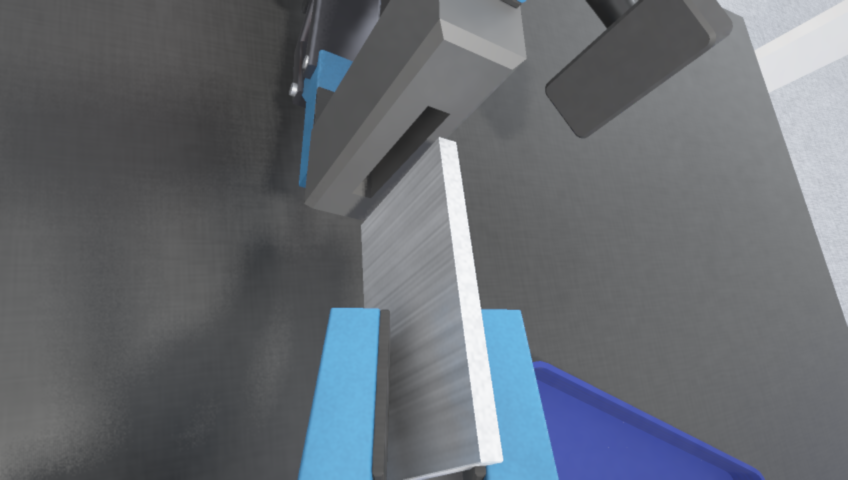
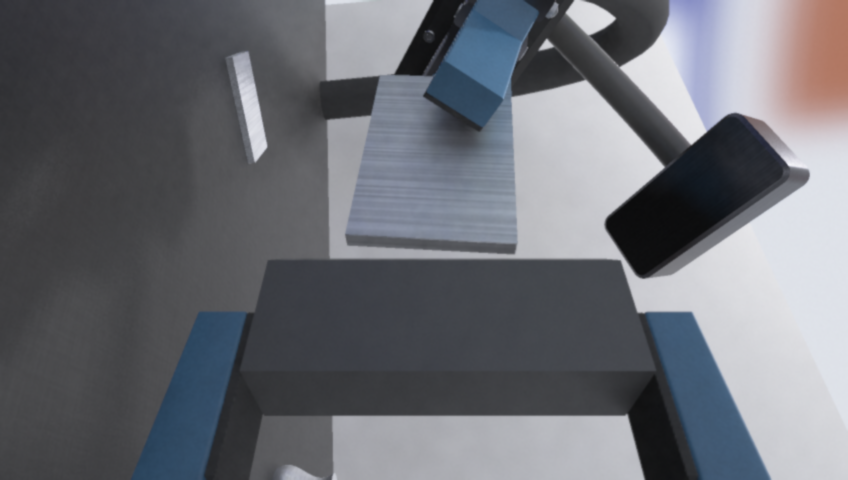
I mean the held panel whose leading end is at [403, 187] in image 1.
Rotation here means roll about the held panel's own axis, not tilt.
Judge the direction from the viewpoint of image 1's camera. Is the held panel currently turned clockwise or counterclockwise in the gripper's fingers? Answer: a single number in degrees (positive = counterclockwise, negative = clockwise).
-28.0

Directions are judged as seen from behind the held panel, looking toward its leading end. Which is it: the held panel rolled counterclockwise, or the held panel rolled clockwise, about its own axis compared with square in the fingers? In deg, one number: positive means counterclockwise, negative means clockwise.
-28.0
